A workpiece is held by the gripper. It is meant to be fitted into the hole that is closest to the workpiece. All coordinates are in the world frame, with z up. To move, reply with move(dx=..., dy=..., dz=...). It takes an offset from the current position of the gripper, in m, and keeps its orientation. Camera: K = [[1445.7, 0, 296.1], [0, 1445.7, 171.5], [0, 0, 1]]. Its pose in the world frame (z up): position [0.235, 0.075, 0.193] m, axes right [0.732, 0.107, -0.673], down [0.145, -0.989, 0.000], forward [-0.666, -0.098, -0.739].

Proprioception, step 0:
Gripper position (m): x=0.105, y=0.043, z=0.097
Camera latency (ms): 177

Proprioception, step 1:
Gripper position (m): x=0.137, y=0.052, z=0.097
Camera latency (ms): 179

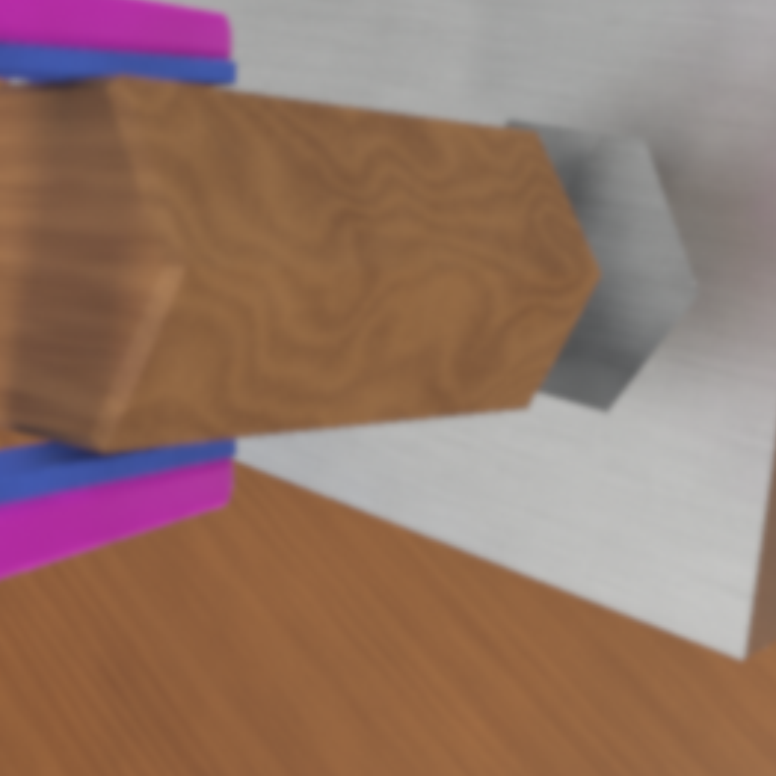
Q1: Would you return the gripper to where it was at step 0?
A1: move(dx=-0.032, dy=-0.009, dz=0.000)
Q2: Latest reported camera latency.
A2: 179 ms
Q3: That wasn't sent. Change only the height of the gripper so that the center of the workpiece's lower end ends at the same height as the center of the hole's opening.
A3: move(dx=0.000, dy=0.000, dz=-0.020)
